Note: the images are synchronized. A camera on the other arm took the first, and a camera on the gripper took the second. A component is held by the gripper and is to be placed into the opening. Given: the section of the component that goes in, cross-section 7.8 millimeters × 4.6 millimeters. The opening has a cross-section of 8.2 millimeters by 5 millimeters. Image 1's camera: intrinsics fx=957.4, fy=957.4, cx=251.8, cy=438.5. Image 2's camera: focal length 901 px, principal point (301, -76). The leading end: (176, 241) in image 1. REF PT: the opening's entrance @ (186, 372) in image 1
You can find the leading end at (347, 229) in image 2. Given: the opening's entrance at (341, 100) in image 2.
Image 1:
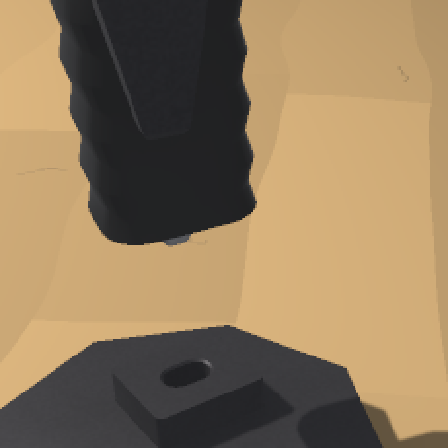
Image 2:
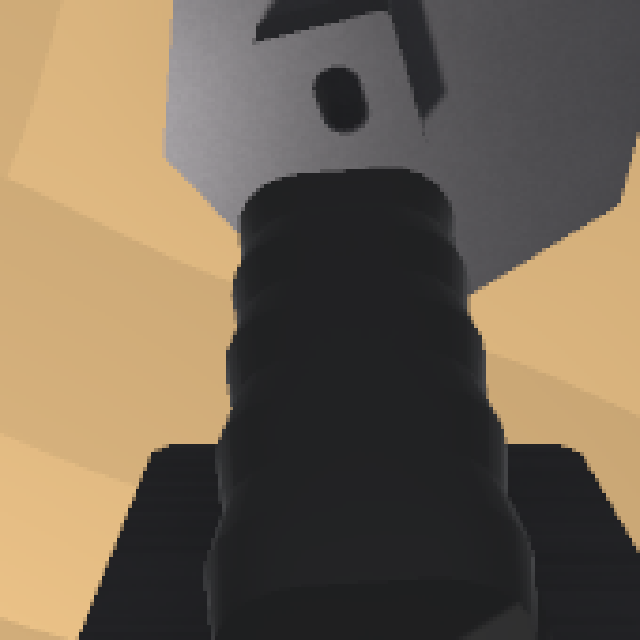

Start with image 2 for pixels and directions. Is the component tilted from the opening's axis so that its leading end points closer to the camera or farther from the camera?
Closer

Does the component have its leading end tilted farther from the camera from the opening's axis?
No

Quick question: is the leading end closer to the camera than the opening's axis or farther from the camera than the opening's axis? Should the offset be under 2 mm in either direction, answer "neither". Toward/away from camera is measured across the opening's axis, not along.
neither

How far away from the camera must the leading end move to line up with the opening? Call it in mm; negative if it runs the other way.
-0.1

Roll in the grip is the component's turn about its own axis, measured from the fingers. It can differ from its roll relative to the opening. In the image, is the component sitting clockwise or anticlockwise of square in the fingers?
anticlockwise

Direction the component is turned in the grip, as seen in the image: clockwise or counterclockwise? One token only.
counterclockwise

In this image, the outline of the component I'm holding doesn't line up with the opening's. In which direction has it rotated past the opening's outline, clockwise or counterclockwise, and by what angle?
Clockwise, 11°.

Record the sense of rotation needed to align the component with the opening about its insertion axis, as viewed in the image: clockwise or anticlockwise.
anticlockwise
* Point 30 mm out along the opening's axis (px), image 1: (173, 195)
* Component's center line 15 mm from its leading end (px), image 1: (163, 140)
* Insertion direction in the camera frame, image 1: [0.02, 0.77, 0.64]
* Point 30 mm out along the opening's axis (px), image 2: (348, 282)
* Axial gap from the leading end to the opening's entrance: 23.1 mm
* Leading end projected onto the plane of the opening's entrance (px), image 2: (341, 100)
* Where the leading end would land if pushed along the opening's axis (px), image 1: (186, 372)
